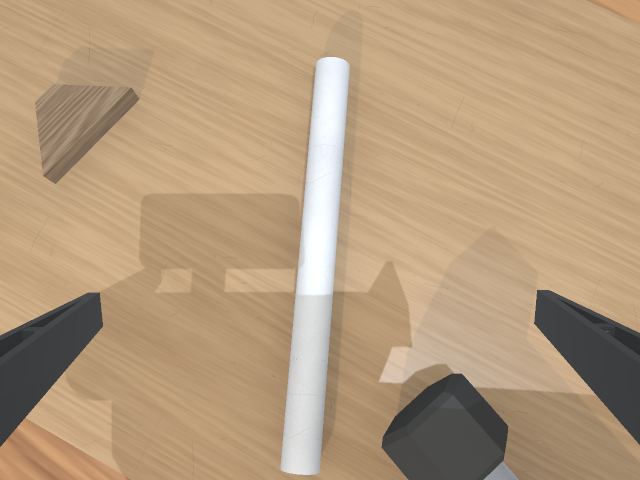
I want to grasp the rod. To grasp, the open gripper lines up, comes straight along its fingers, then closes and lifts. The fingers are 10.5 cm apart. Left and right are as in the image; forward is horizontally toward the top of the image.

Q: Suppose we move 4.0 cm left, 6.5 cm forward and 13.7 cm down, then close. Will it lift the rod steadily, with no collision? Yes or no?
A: Yes
